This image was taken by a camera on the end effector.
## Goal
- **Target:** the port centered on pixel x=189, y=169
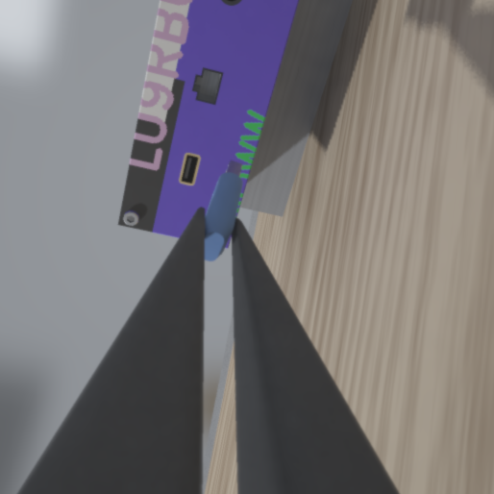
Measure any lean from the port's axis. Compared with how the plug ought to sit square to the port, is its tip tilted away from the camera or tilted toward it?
Toward it
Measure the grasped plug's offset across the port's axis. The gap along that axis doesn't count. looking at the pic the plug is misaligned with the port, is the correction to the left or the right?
to the left
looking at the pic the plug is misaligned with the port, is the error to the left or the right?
to the right
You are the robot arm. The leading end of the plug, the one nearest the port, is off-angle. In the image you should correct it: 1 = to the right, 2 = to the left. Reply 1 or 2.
2
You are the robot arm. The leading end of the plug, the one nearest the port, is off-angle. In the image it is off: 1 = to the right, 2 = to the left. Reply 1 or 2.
1
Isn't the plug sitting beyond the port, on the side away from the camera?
No
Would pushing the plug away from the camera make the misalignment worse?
No
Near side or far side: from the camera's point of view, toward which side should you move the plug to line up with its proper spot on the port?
Far side
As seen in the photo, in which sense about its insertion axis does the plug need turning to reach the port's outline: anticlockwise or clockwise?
anticlockwise
